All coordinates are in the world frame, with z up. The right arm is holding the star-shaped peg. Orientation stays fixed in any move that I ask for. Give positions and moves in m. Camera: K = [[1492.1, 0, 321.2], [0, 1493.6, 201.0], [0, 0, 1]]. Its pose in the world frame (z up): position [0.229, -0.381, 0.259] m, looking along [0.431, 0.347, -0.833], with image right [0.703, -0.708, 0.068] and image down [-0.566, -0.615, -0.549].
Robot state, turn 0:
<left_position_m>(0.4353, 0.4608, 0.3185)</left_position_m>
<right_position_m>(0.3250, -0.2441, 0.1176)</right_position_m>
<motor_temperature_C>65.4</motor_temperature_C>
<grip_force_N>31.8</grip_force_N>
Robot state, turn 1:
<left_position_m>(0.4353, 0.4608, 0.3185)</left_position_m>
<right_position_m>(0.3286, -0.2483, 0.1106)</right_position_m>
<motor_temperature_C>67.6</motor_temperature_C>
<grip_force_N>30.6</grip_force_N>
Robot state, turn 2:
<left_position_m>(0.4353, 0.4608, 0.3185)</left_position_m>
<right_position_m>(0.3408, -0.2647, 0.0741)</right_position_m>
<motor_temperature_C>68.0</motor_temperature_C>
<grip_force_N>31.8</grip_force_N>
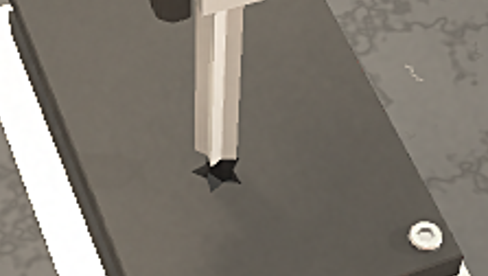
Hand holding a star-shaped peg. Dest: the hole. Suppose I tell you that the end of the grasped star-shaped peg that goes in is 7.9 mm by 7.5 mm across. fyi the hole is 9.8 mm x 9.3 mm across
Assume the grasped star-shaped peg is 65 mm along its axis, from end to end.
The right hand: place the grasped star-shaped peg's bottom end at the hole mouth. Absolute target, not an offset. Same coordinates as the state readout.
(0.3411, -0.2648, 0.0672)
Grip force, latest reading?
31.8 N
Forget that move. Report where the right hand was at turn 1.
(0.3286, -0.2483, 0.1106)
